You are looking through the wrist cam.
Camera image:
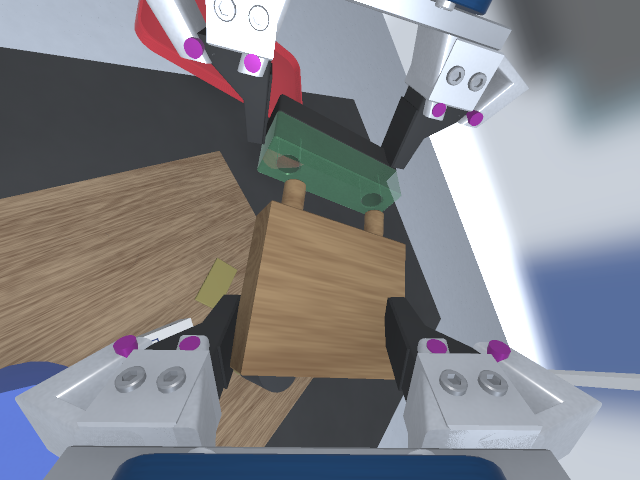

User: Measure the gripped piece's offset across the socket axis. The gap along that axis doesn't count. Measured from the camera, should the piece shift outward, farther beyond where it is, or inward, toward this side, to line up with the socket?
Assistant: Inward
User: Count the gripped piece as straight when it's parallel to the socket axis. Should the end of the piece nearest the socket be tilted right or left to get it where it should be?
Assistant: left
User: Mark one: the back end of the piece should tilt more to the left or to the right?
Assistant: right
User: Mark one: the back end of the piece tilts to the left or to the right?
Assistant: left
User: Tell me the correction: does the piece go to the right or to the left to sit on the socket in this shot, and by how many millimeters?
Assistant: To the left, 2 millimeters
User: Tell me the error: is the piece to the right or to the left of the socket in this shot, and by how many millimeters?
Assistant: To the right, 2 millimeters
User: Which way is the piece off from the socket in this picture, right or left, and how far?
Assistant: Right, 2 mm
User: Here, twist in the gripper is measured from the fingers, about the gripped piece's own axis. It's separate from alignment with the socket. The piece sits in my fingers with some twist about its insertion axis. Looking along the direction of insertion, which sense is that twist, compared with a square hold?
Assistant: Clockwise
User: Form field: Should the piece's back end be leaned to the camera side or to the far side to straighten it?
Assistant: The back end should be leaned 14° to the camera side.
